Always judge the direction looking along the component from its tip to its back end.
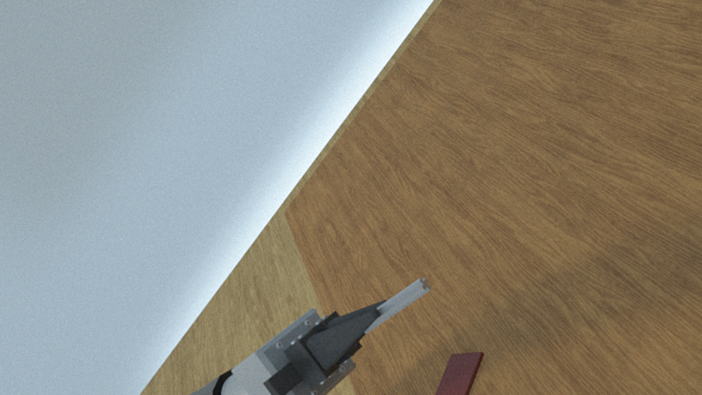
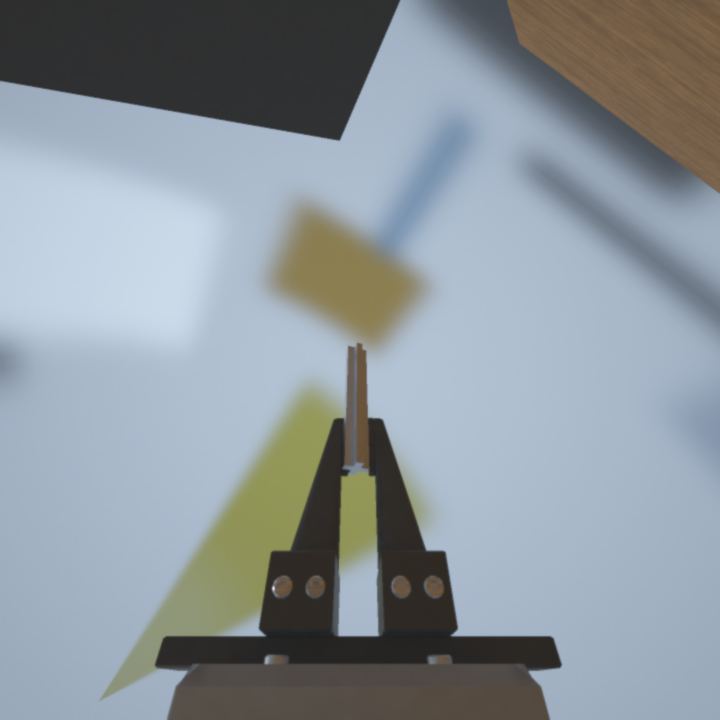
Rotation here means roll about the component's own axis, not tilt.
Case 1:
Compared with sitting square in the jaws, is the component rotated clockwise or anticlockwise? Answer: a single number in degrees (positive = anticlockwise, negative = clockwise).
20

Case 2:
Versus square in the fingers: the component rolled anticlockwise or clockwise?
anticlockwise
